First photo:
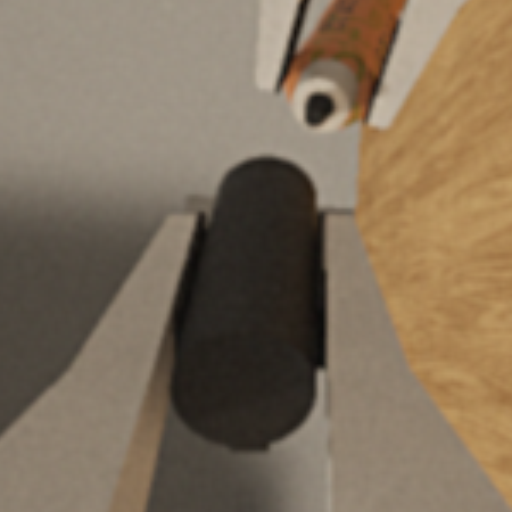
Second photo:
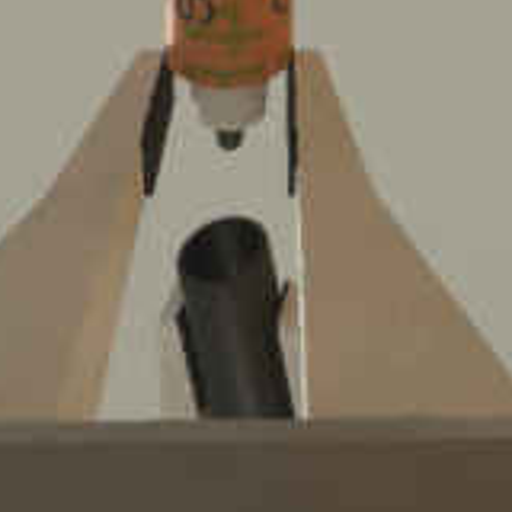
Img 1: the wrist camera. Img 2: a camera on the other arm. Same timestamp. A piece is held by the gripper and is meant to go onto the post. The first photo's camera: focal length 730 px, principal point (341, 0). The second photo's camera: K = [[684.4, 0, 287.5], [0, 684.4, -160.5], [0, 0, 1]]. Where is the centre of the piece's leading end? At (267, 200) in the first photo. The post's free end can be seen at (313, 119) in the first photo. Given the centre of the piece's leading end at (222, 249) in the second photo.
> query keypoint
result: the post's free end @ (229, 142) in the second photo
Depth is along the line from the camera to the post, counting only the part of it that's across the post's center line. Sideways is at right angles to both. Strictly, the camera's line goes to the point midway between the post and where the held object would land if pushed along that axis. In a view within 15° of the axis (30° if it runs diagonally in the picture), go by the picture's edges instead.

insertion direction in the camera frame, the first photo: [0.17, -0.28, 0.94]
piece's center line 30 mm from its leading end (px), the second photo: (253, 386)
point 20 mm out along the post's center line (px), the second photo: (230, 243)
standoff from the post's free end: 0.025 m
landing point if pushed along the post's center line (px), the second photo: (221, 128)
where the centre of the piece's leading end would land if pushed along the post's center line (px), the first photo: (300, 133)

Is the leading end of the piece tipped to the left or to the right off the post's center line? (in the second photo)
left

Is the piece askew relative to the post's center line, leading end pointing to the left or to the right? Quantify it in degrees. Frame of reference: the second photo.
left, 11.0 degrees

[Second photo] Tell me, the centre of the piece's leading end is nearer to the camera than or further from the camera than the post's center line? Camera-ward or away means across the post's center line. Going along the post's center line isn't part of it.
further

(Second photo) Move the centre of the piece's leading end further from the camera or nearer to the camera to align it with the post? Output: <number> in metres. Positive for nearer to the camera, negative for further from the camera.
0.004

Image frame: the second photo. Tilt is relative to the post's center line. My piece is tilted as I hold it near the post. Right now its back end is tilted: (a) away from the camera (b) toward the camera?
b
